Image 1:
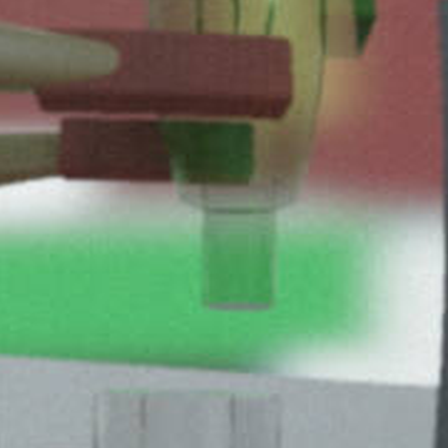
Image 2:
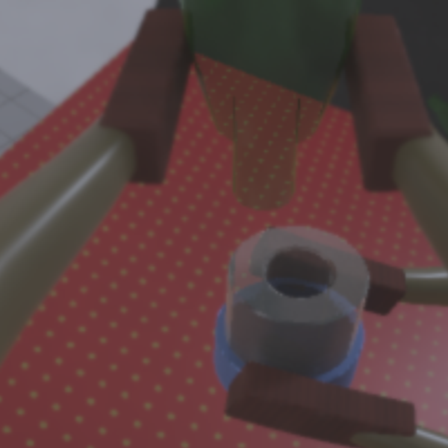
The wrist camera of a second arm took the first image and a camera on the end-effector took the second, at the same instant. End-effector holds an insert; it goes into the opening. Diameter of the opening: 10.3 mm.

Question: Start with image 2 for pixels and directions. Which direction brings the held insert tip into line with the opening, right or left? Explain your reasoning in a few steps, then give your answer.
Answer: Tip at (263, 191), opening at (299, 271)
Gap along the axis ≈ 10.3 mm
Pushed straight in, it lands at (259, 240)
Its miss has a component of 43.5 px left
Scale that way ≈ 6.52 px/mm
Offset = 43.5 / 6.52 = 6.7 mm
=> Right
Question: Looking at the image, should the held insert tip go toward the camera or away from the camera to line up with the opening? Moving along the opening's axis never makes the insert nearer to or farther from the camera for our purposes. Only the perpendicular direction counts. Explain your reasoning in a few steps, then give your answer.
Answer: Image 2: tip at (263, 191), opening at (299, 271)
Image 1: tip at (238, 307), opening at (188, 392)
Let g be the gap along the axis, d the offset away from image 2's camera, and s the offset to the right in image 2
s ≈ -6.7 mm
In image 2 it looks 11.2 mm out along the axis: 0.69 g + 0.73 d + 0.03 s = 11.2
In image 1 it looks 10.5 mm out along the axis: 1.0 g - 0.03 s = 10.5
Solving: g = 10.3 mm, d = 5.9 mm
=> Toward
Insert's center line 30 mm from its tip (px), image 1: (237, 80)
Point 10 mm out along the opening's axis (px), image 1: (190, 304)
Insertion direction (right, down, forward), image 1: [-0.02, 1.00, -0.06]
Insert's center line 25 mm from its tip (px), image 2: (268, 46)
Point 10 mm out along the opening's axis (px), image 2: (306, 224)
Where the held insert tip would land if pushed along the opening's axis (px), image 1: (237, 392)
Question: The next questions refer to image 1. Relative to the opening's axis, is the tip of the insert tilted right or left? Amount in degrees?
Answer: 0°
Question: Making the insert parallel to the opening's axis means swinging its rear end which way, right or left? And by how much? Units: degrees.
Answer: 0°
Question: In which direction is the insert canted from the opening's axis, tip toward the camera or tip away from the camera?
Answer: Toward
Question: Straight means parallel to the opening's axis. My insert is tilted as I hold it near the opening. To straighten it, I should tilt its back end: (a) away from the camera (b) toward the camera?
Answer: b
